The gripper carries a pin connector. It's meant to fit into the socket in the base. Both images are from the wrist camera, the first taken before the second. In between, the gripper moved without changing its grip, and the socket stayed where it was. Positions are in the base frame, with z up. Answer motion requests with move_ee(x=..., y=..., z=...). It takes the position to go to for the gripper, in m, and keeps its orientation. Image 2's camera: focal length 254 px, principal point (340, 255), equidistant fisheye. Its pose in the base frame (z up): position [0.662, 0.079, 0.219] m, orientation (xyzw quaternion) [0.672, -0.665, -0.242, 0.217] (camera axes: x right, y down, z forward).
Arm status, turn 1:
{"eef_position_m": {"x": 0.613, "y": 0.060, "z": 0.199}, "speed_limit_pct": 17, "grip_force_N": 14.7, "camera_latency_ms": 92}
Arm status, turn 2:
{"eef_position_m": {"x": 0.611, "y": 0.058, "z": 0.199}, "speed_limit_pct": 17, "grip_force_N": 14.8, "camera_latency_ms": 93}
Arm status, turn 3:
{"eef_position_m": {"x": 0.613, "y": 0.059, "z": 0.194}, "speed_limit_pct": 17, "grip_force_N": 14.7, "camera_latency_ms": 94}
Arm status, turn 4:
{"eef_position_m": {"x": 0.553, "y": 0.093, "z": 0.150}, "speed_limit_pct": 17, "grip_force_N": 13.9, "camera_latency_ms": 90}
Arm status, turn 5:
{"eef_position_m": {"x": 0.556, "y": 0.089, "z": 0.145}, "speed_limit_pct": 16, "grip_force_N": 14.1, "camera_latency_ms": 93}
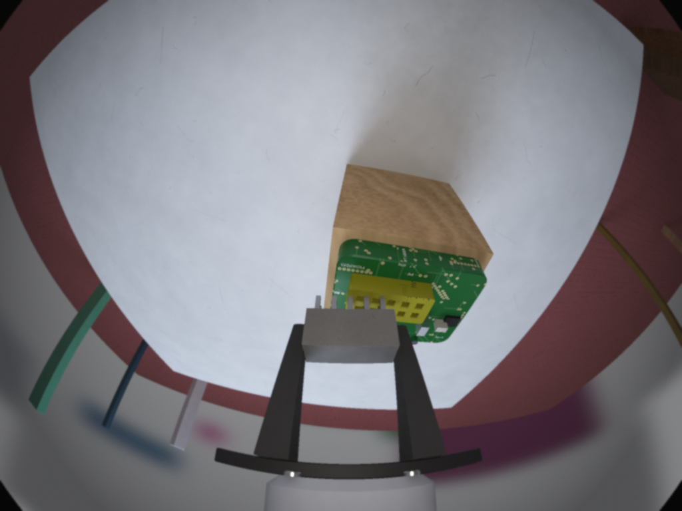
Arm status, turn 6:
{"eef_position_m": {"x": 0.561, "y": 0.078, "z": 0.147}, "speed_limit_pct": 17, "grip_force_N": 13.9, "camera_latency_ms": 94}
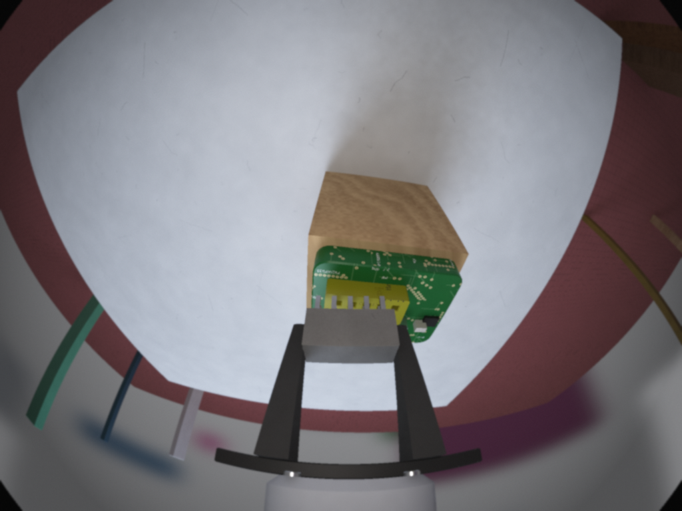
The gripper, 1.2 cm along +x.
move_ee(x=0.573, y=0.078, z=0.147)
